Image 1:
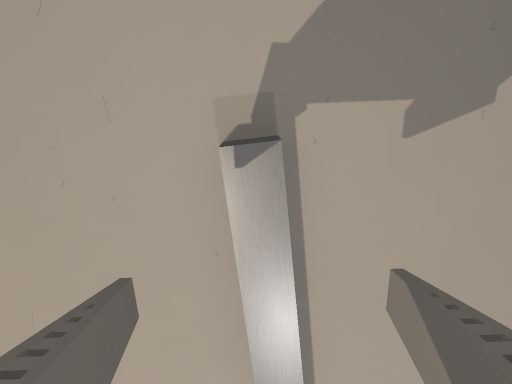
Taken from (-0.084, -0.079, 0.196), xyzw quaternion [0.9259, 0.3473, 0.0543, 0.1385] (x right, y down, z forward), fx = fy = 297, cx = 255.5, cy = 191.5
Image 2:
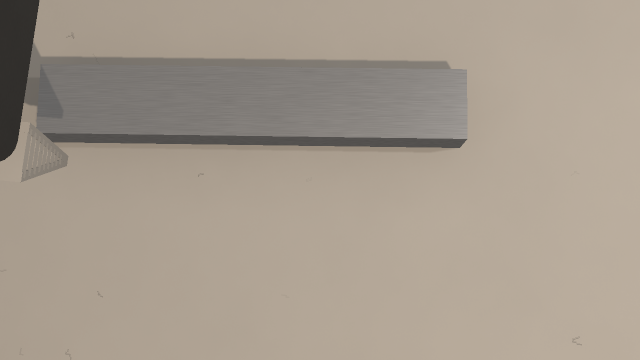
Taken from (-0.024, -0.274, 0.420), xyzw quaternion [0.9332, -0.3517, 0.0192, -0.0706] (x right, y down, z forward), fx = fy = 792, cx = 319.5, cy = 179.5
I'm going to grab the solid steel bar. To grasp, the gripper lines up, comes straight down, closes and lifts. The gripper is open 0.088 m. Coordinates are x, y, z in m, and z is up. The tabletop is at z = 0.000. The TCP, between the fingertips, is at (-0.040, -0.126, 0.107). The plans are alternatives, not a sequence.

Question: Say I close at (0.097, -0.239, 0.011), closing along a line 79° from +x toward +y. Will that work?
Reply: No.

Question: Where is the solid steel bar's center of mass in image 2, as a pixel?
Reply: (254, 106)

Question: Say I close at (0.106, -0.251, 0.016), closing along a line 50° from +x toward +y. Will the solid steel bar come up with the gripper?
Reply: No
